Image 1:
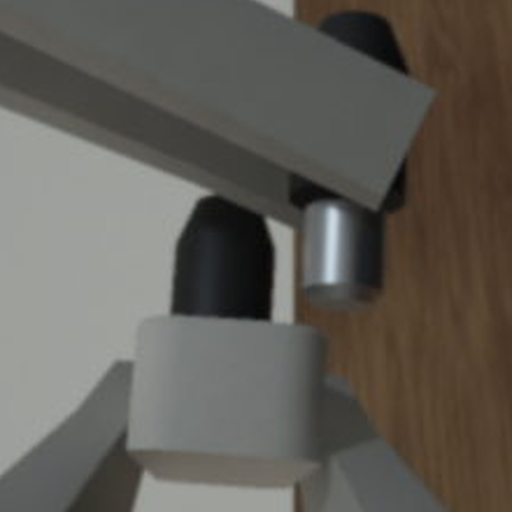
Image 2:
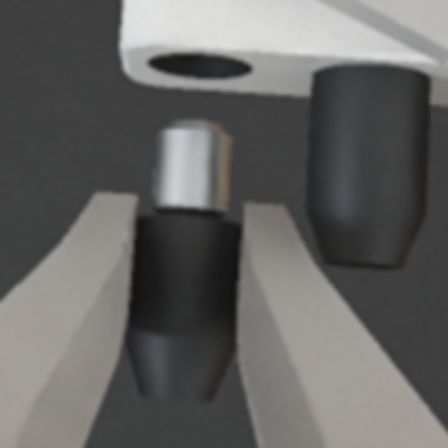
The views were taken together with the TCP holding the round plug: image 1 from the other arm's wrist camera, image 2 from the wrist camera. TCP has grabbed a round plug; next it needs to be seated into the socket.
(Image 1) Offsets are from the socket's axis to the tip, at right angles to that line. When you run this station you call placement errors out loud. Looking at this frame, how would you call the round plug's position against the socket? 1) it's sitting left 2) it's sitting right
2
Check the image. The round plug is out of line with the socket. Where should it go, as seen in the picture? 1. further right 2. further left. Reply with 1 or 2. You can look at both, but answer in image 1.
2
